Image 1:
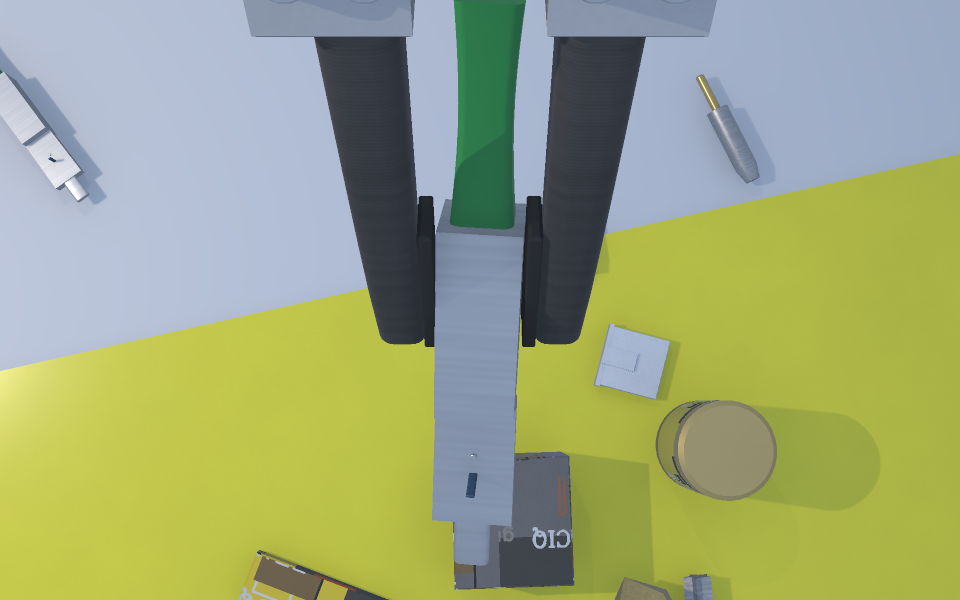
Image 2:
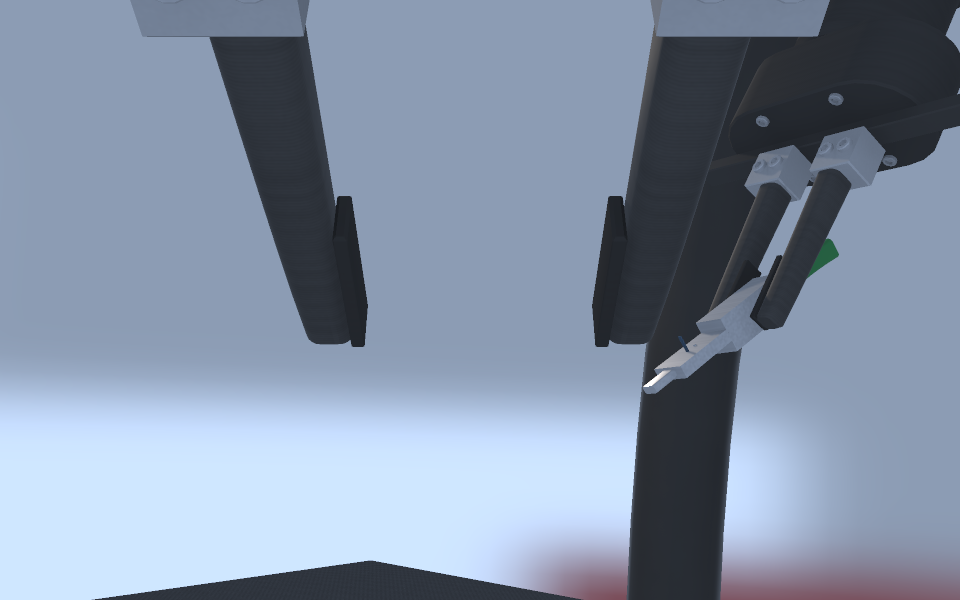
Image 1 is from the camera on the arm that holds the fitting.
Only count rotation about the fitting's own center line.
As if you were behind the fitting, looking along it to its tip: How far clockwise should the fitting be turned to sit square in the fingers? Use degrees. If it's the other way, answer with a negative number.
-5
